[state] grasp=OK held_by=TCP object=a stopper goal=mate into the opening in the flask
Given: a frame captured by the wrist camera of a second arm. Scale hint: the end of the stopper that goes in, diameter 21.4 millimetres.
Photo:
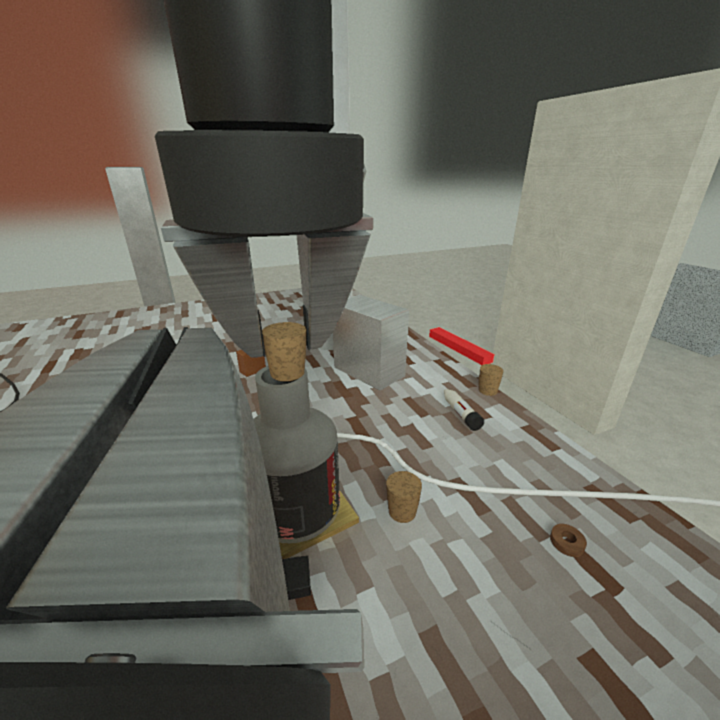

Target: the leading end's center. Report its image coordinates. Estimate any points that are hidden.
(287, 372)
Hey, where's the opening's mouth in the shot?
(281, 374)
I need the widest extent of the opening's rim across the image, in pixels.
41
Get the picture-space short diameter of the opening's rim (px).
19
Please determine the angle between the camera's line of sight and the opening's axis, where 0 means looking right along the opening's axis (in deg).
61
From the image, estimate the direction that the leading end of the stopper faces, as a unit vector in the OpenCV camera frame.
[-0.02, 0.89, 0.46]
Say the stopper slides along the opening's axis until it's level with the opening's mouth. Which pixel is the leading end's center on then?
(287, 373)
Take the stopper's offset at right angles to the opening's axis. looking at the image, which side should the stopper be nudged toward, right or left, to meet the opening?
left
